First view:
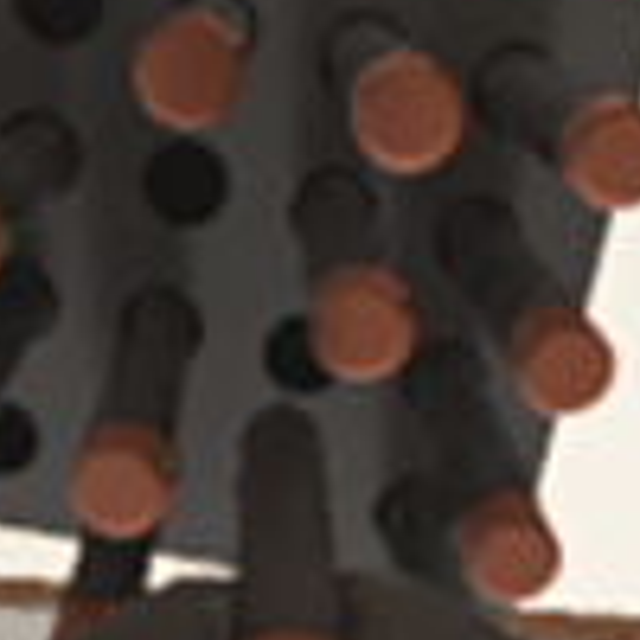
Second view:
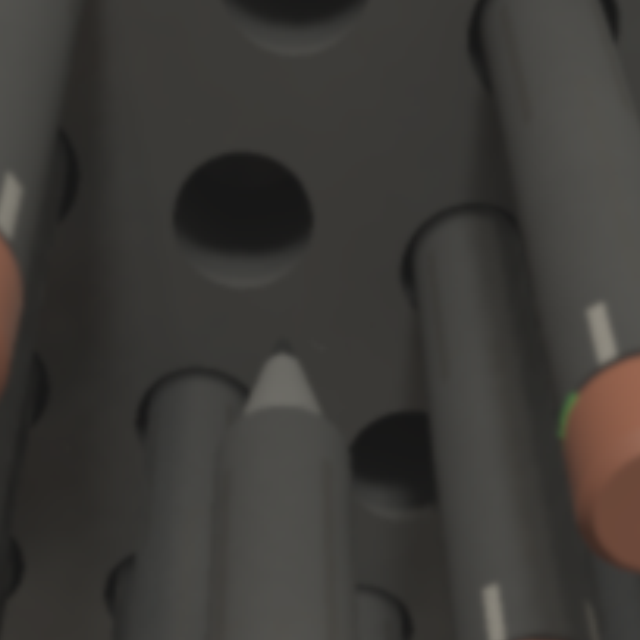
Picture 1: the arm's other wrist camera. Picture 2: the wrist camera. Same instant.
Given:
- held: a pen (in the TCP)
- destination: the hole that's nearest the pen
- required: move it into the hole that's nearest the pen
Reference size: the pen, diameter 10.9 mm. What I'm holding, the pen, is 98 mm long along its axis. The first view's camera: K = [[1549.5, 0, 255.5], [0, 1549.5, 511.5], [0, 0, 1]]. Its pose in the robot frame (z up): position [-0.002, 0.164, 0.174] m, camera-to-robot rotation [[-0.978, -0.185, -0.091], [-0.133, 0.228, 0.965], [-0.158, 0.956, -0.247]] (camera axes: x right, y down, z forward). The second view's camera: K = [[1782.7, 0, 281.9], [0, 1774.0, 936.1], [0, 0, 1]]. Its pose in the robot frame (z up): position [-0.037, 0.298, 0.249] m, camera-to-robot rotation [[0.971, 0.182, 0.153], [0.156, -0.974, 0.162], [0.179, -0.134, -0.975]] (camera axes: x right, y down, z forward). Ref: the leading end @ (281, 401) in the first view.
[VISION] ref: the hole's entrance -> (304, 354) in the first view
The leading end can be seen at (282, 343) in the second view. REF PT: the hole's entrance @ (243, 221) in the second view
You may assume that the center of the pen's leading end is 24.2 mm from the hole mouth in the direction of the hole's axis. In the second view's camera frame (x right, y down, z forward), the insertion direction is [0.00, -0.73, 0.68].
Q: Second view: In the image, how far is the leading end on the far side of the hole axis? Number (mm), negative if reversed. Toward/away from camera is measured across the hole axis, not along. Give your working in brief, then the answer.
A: The second view: leading end at (282, 343), hole at (243, 221)
The first view: leading end at (281, 401), hole at (304, 354)
Let g be the gap along the axis, d the offset away from the second view's camera, and s the offset to the right in the second view
s ≈ 3.8 mm
In the second view it looks 9.8 mm out along the axis: 0.42 g + 0.91 d - 0.02 s = 9.8
In the first view it looks 6.3 mm out along the axis: 0.26 g - 0.96 d - 0.08 s = 6.3
Solving: g = 24.2 mm, d = -0.3 mm
Final answer: -0.3
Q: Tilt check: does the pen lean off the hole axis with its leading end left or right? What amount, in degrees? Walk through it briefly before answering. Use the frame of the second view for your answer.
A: Leading end at (282, 343)
30 mm back along its center line: (282, 541)
If it were straight, that would be at (282, 541)
The difference has a component of 0.0 px right
At about 13.18 px/mm, that's 0.0 / 13.18 = 0.0 mm
Its tail end leans asin(0.0 / 30) = 0° that way
Final answer: 0°
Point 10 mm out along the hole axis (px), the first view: (305, 371)
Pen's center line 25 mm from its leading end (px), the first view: (282, 456)
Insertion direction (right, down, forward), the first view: [0.01, -0.35, 0.94]
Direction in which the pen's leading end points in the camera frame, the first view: [0.01, -0.35, 0.94]
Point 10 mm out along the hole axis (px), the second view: (241, 270)
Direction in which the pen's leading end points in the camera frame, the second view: [0.00, -0.73, 0.68]
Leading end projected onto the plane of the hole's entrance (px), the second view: (282, 218)
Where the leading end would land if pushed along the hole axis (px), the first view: (280, 357)
